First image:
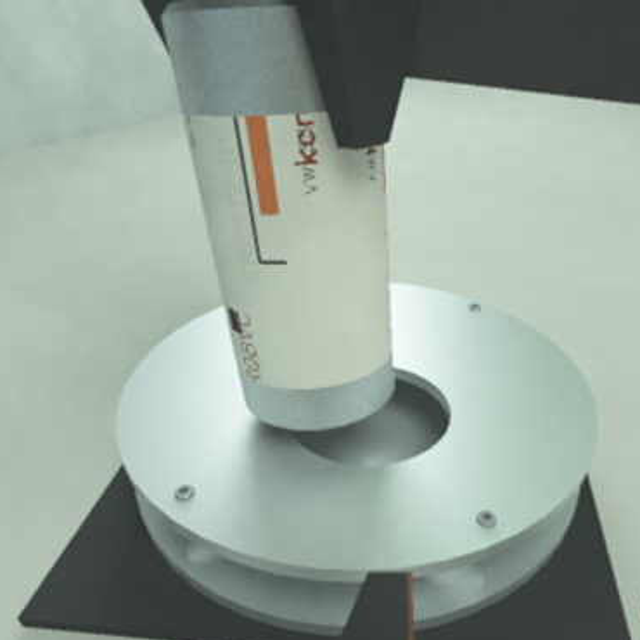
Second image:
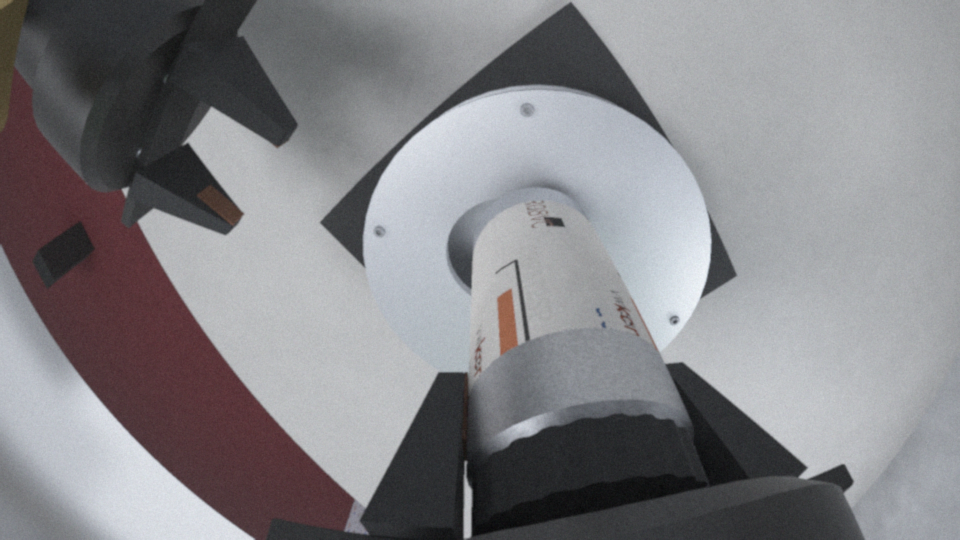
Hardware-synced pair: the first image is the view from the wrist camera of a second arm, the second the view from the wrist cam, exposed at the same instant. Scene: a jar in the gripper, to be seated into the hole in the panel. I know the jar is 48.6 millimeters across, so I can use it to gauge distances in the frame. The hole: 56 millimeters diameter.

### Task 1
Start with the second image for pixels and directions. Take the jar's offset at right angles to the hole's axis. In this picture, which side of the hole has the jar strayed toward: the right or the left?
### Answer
It has strayed toward the right.
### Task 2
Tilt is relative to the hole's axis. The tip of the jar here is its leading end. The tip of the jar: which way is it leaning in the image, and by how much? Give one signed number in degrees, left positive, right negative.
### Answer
6.3°
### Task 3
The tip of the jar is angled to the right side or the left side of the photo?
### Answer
It is angled to the left side.
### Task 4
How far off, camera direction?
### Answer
12.0 mm too close to the camera.
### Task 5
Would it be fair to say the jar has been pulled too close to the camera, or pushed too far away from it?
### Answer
pulled
